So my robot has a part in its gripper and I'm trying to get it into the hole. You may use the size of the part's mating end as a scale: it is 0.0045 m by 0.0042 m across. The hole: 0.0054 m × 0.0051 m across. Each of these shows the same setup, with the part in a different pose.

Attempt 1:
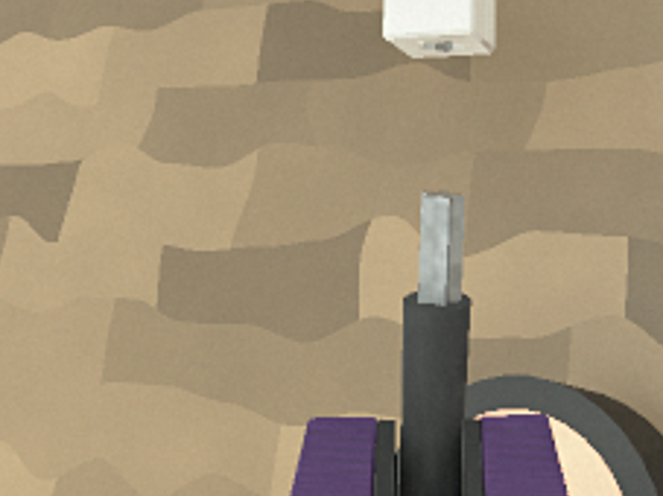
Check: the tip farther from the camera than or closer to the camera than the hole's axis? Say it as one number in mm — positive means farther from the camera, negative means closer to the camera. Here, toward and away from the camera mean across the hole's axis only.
+2
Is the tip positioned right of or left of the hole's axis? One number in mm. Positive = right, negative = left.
0
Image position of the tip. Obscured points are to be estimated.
(441, 194)
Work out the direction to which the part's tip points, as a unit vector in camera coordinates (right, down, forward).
[0.04, -1.00, 0.01]

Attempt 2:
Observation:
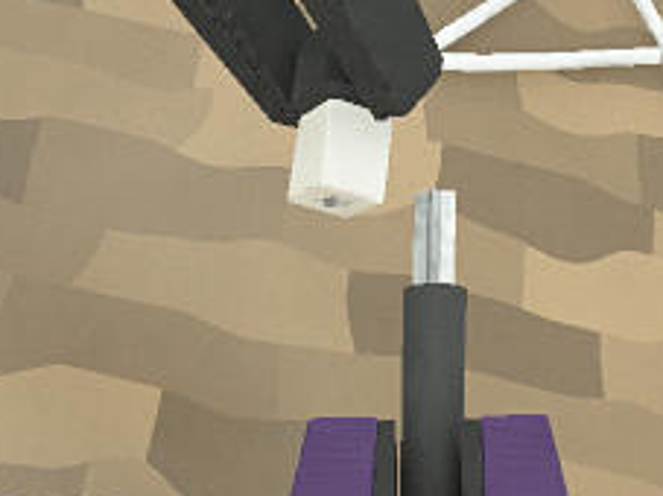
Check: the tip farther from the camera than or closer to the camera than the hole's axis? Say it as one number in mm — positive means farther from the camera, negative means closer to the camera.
-21
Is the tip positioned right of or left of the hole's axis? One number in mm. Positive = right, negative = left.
+12
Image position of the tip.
(436, 193)
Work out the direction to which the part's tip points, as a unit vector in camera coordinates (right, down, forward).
[0.02, -0.89, 0.46]

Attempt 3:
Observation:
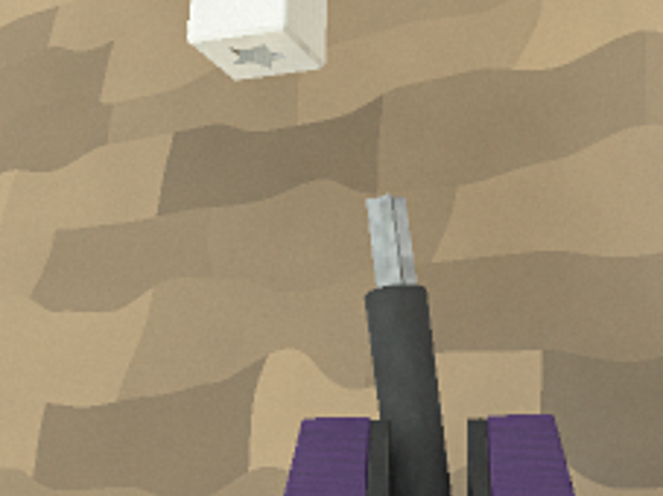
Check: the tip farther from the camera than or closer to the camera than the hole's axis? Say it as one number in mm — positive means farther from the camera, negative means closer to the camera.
+32
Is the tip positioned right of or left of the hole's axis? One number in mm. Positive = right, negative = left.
+13
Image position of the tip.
(384, 200)
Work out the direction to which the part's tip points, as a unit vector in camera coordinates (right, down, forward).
[-0.15, -0.85, 0.50]

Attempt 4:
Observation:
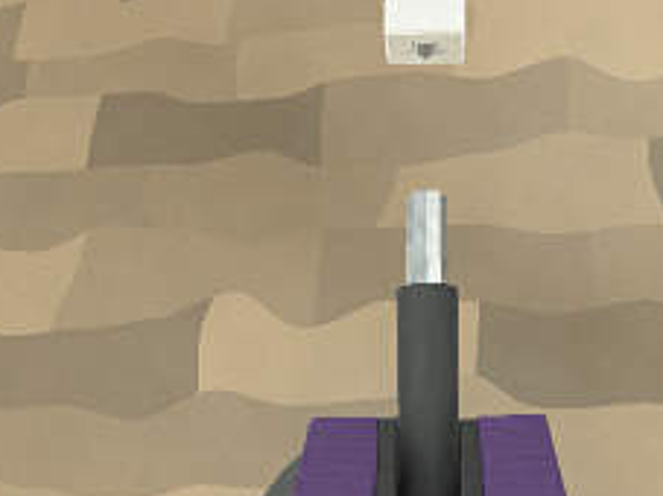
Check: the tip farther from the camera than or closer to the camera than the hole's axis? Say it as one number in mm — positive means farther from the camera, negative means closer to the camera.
0
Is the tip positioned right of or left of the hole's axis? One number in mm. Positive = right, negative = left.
0
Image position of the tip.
(426, 195)
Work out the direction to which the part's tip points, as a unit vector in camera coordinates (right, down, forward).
[-0.02, -0.88, 0.48]

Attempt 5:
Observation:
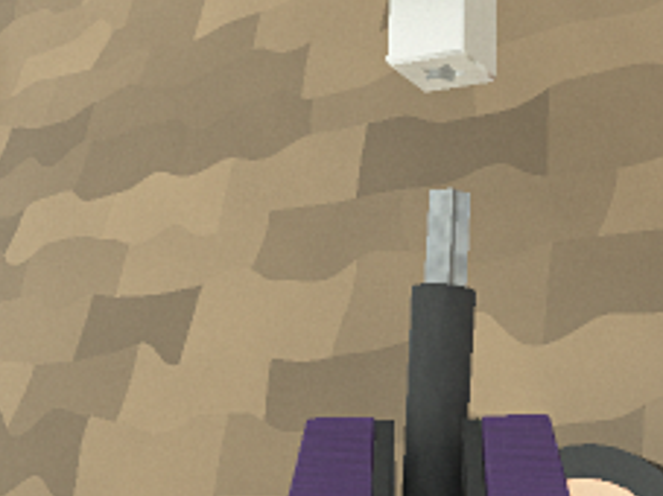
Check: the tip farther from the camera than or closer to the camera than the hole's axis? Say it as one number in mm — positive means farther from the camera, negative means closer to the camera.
+5
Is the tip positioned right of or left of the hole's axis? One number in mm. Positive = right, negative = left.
+1
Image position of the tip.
(448, 192)
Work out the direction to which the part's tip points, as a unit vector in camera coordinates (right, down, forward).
[0.05, -0.90, 0.43]

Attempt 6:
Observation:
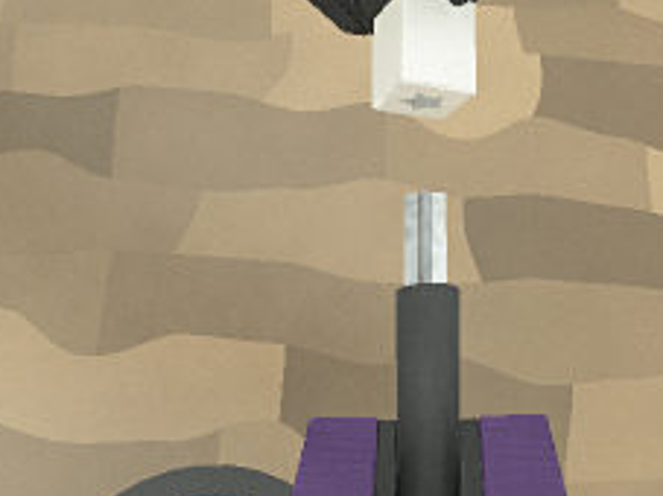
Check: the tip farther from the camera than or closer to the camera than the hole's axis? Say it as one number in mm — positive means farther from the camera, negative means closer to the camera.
0
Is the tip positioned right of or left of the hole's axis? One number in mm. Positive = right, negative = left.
0
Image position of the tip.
(426, 195)
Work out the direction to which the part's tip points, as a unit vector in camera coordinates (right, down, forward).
[-0.02, -0.88, 0.48]
